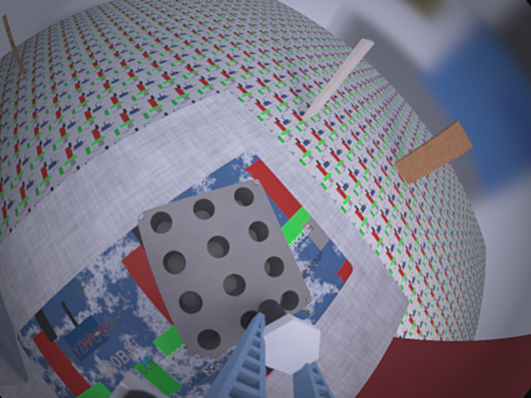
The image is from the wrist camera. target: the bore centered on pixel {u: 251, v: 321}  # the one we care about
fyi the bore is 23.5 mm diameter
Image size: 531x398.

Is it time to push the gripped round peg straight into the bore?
No. Swing the gripped round peg's back end 13 degrees right and 6 degrees toward the top of the picture, pivoting on its leading end. Move the gripped round peg 16 mm left and 13 mm toward the bottom of the picture. Then push it straight in.
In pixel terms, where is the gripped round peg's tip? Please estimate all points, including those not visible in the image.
[269, 309]
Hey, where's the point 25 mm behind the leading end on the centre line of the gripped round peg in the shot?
[273, 316]
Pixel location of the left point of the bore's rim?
[240, 321]
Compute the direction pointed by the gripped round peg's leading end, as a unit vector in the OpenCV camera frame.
[-0.11, 0.27, 0.96]
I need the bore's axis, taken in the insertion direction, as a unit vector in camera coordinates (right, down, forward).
[-0.33, 0.36, 0.87]
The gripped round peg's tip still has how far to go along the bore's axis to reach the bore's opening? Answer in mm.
Unclear at this size: about 1 to 24 mm. A closer look would settle it.
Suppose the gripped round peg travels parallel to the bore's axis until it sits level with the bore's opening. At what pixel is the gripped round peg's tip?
[266, 308]
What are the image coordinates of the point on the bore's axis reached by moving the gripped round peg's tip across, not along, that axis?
[254, 322]
